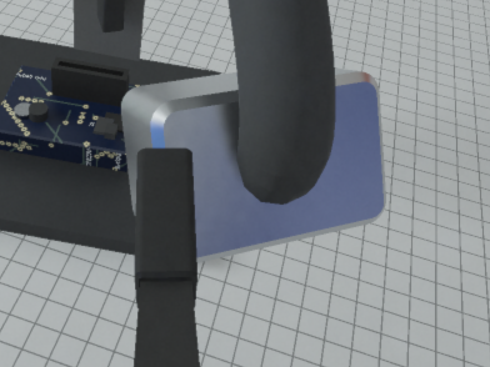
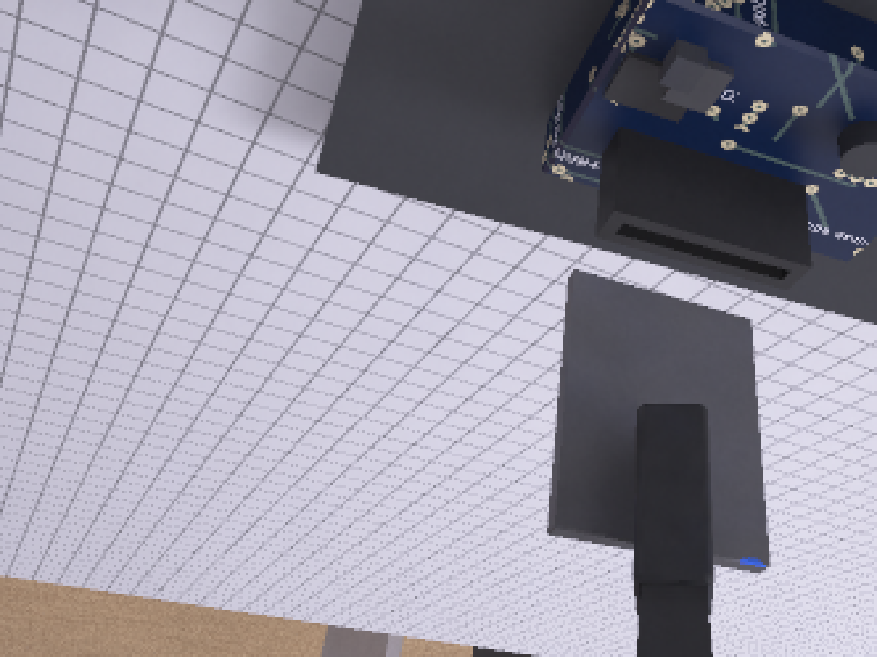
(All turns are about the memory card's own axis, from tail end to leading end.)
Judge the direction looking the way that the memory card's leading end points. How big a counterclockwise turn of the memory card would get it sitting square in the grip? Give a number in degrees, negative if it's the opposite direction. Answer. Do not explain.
+26
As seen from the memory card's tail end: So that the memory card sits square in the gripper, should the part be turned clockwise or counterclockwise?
Counterclockwise
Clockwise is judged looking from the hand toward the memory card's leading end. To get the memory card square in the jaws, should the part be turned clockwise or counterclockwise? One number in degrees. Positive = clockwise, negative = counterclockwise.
-26
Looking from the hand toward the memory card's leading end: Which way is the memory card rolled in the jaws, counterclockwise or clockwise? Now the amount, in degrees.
Clockwise, 26°
